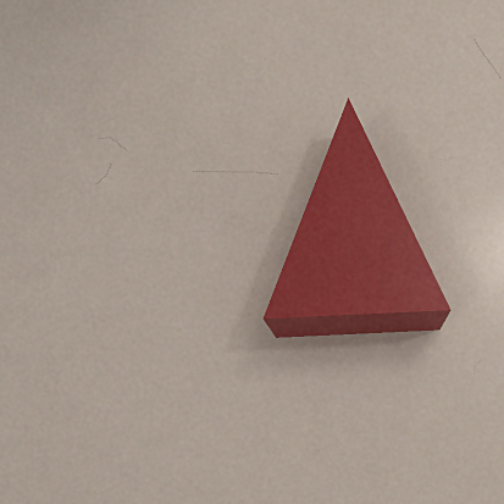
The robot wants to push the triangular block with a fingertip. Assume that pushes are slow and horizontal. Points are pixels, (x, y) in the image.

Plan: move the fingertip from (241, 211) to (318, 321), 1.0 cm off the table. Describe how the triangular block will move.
It slides, and turns counterclockwise by about 25° (seen from above).
